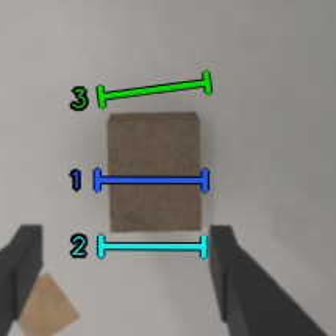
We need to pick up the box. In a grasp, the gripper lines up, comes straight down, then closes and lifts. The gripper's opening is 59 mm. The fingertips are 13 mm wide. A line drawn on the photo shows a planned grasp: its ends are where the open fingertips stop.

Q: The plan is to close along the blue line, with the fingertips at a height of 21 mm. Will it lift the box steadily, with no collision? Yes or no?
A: Yes
